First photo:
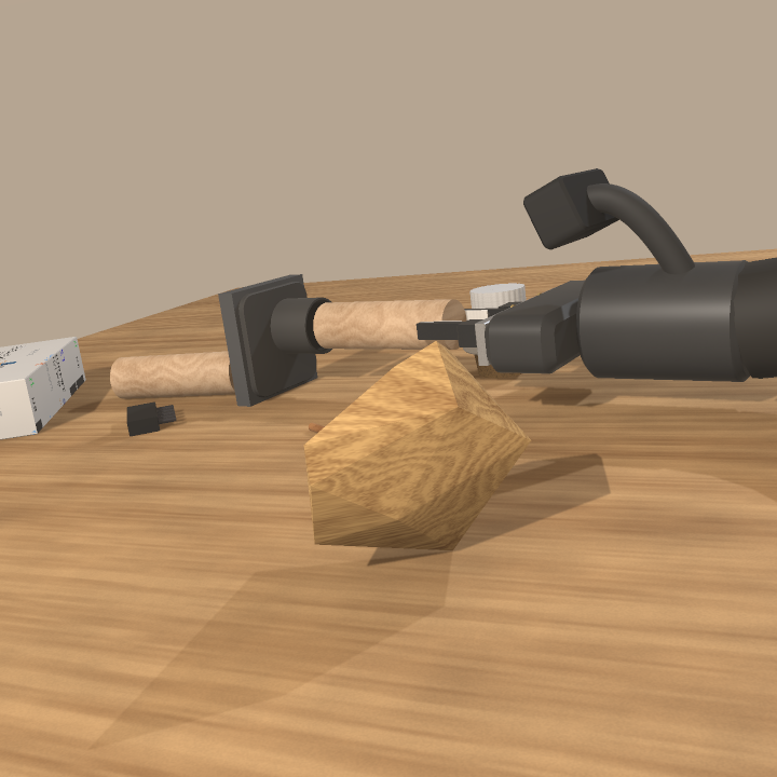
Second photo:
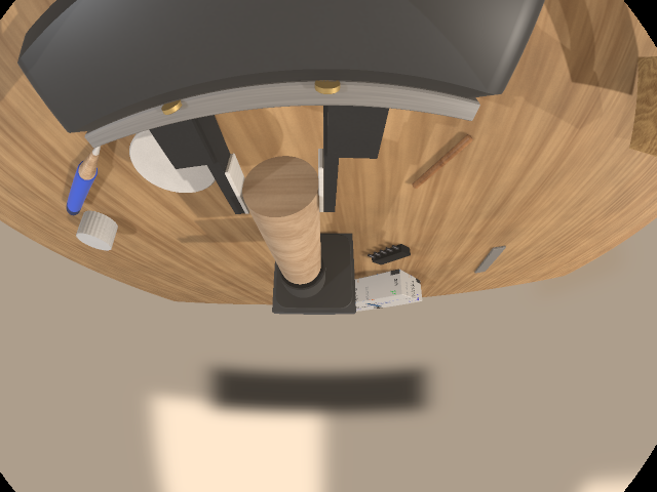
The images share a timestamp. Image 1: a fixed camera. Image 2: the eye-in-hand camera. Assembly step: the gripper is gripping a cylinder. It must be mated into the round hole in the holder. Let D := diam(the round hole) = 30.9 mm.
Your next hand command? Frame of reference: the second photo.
It's lined up and straight, so guide it straight in.
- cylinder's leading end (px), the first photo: (327, 325)
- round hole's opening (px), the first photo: (323, 325)
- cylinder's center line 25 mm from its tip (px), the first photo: (359, 325)
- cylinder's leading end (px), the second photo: (300, 264)
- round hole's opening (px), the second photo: (301, 266)
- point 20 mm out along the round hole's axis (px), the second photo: (298, 256)
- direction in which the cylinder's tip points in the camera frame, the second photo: [0.01, 0.39, 0.92]
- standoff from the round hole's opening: 4 mm
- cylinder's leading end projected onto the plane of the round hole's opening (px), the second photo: (301, 266)
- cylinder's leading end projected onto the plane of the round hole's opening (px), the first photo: (323, 325)
